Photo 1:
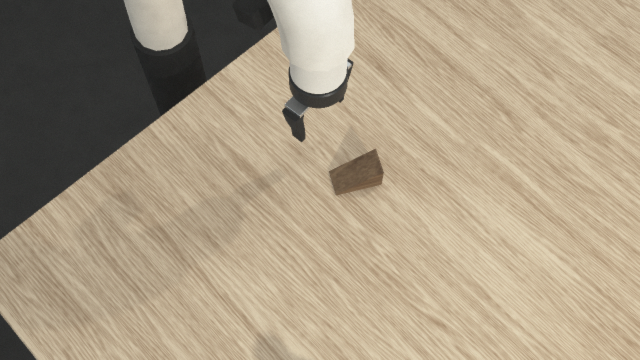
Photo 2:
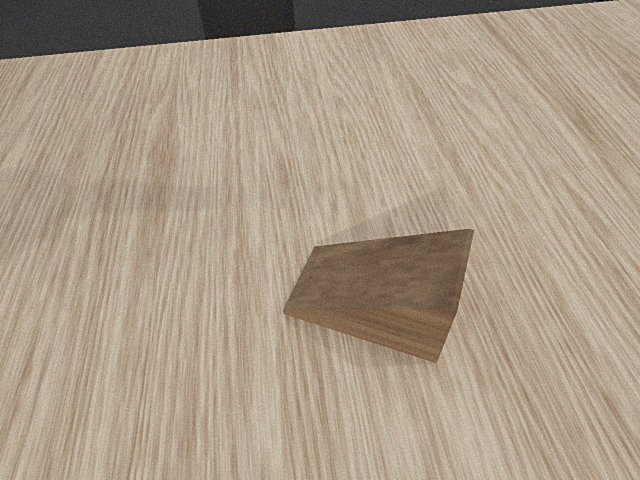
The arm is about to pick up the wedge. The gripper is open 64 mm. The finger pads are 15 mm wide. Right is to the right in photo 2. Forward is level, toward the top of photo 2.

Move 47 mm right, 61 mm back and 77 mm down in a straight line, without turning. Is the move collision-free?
Yes
